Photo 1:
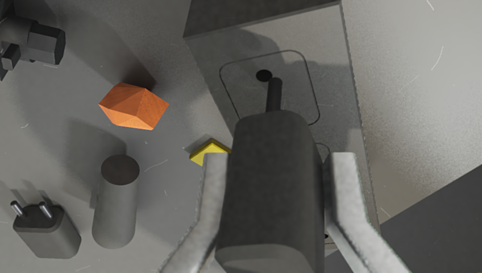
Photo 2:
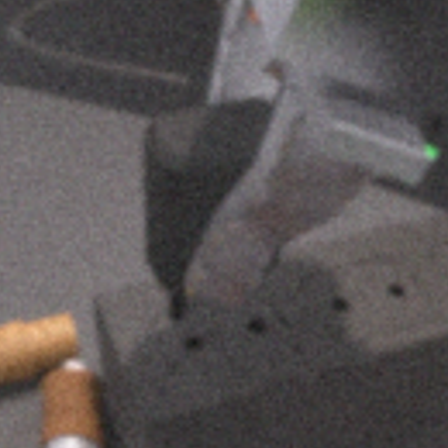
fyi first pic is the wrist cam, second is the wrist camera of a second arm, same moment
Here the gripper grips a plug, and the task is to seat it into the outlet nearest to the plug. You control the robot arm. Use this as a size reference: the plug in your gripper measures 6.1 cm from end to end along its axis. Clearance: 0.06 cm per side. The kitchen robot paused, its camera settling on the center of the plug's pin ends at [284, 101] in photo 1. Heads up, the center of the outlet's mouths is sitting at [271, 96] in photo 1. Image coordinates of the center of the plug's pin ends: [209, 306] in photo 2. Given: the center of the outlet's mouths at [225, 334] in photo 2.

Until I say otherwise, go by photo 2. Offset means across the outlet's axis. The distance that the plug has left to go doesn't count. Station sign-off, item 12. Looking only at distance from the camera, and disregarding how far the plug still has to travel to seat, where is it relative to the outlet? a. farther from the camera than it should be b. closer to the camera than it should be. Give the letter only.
a
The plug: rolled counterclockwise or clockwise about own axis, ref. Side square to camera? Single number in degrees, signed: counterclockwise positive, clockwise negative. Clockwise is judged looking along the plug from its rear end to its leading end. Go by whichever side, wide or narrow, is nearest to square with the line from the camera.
28
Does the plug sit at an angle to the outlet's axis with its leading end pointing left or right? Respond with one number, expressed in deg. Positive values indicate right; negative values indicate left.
-2
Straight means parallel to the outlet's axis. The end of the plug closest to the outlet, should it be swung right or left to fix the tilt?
It should be swung right.
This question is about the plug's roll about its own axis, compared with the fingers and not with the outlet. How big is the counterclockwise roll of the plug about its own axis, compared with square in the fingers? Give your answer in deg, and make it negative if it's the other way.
21
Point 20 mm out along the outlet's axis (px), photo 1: [270, 140]
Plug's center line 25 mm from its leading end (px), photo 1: [280, 163]
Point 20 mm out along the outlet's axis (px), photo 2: [228, 283]
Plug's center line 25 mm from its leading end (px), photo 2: [214, 241]
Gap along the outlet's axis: 7.1 mm
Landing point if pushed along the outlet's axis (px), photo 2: [208, 324]
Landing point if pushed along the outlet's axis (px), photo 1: [284, 87]
